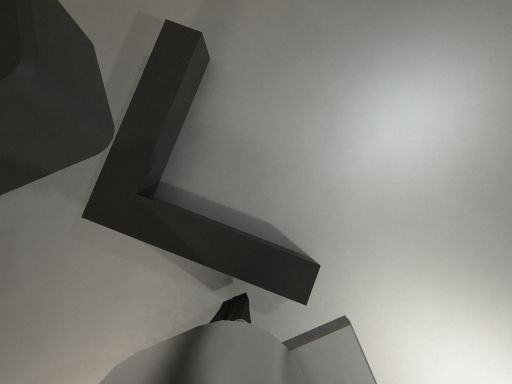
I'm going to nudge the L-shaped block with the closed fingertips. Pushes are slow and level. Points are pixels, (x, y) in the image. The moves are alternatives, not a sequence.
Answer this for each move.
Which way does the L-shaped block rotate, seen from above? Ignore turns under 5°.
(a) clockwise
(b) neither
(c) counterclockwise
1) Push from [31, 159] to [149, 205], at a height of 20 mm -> c
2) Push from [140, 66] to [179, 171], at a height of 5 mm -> a
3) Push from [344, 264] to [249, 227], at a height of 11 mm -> b
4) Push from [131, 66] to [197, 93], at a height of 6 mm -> a
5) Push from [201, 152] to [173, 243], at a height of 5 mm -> b
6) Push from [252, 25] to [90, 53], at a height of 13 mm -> c
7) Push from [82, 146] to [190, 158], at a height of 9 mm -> a
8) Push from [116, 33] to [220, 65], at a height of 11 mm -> a
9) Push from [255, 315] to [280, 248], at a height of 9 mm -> c
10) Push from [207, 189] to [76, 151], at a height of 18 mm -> b
